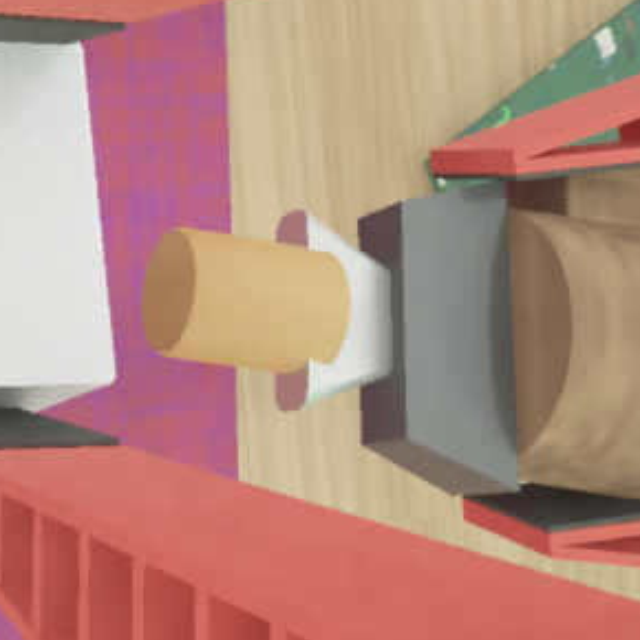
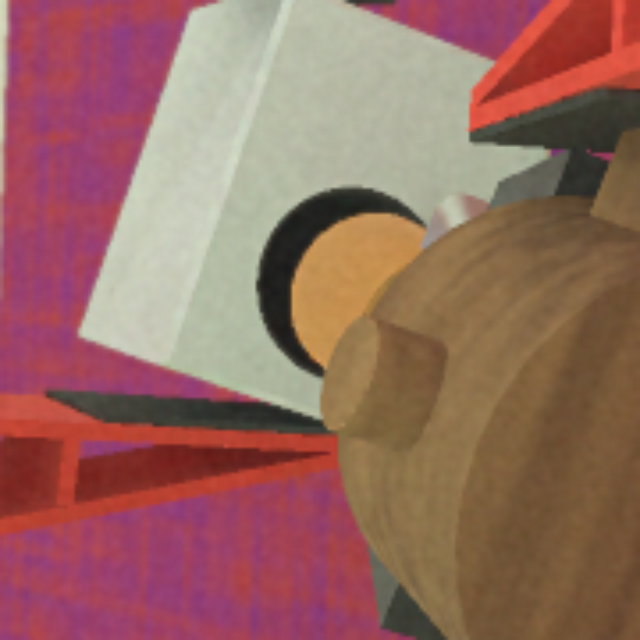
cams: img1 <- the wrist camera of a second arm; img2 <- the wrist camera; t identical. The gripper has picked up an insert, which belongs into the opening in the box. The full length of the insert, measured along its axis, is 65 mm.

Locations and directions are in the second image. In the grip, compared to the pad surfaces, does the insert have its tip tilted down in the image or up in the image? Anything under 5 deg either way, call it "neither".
Up
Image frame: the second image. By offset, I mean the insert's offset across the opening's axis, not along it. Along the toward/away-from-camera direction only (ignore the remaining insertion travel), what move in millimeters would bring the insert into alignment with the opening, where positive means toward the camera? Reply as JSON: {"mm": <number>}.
{"mm": -1.8}
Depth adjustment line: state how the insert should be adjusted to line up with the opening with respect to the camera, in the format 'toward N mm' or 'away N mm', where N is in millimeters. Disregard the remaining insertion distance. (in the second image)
away 1.8 mm
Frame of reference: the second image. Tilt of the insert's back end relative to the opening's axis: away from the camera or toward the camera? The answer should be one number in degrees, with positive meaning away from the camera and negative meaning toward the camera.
3
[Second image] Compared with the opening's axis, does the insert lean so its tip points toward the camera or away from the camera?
Toward
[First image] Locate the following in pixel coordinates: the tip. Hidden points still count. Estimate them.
(167, 290)
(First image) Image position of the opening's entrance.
(64, 287)
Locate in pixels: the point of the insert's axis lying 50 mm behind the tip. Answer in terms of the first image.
(552, 348)
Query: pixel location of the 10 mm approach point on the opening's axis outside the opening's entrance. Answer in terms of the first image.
(147, 285)
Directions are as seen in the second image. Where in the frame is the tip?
(369, 295)
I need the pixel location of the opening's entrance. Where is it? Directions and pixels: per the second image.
(351, 284)
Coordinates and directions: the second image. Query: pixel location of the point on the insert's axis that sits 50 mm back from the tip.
(607, 453)
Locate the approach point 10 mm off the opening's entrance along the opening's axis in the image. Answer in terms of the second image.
(384, 289)
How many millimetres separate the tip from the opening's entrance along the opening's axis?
11.6 mm
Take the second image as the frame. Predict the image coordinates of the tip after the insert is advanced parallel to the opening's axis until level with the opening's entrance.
(331, 289)
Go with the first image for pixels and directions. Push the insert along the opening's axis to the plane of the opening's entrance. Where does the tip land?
(69, 292)
